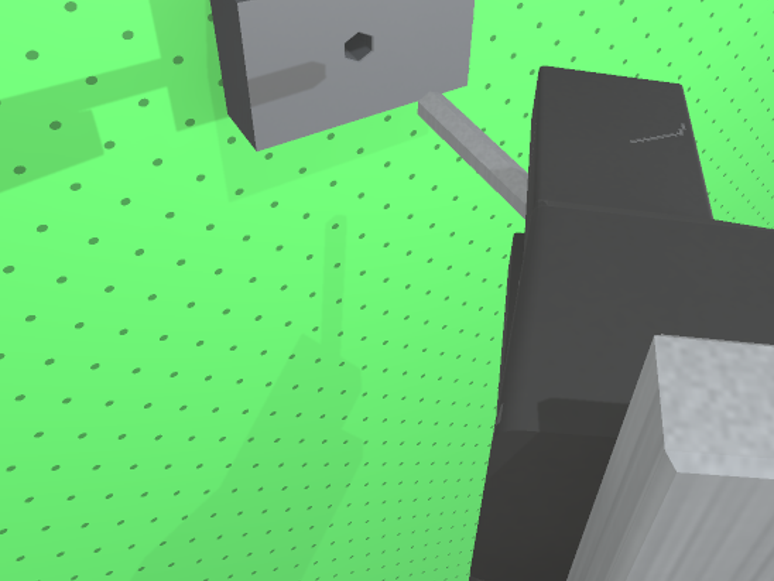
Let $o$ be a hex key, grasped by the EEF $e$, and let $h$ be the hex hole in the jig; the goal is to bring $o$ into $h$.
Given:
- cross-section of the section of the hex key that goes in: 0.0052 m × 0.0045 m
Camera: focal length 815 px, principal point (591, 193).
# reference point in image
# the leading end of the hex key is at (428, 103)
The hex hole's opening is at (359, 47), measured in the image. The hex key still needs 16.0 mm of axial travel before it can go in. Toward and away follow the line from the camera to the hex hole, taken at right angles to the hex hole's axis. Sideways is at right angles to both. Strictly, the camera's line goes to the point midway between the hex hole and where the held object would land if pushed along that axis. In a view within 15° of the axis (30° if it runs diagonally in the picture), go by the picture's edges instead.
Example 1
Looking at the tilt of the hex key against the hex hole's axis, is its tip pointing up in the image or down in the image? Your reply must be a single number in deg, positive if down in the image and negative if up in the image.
+1
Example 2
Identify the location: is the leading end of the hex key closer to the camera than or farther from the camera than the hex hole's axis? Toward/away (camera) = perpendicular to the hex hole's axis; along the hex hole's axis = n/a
Farther
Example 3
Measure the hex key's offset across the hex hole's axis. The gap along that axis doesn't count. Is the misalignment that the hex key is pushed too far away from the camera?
Yes
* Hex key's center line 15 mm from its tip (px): (482, 154)
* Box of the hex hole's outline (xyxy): [345, 33, 372, 61]
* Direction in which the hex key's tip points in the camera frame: [-0.64, -0.57, 0.51]
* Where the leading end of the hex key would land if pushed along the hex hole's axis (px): (378, 52)
